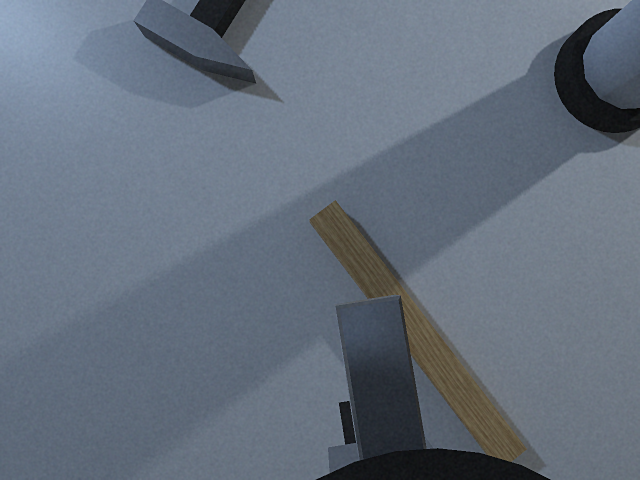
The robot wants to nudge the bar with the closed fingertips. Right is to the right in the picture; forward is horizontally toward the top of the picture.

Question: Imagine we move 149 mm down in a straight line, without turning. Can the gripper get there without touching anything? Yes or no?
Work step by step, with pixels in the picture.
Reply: Path of the gripper's tip: (359, 429) to (340, 361)
Height above the table: 178 mm to 29 mm
Nothing is in the way.
Answer: Yes
